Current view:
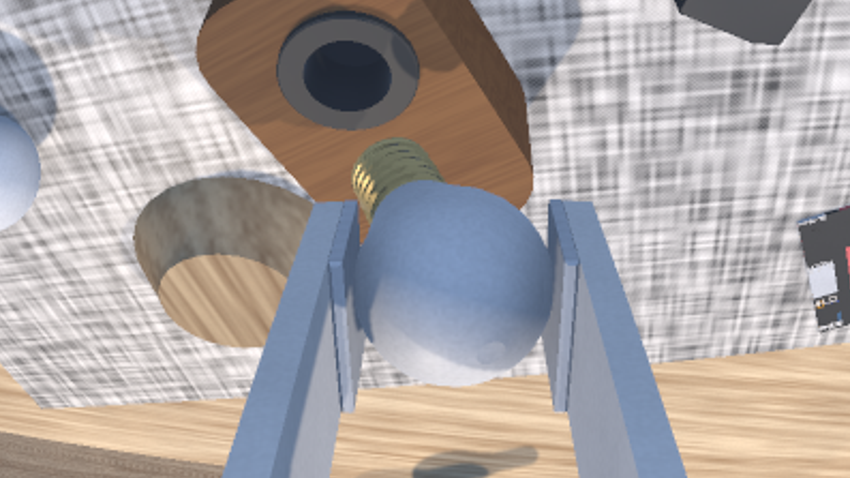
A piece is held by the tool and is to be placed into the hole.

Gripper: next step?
Swing the piece's rear end 18° to the left and 12° away from the viewer, pivoting on its leading end. Move the piece 9.0 mm to the left and 7.7 mm toward the viewer. Then guide it straight in.
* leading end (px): (389, 171)
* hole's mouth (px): (347, 77)
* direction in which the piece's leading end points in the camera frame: [-0.34, -0.63, 0.70]
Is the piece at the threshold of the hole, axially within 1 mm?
no
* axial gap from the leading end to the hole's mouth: 14.6 mm
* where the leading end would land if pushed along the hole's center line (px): (393, 116)
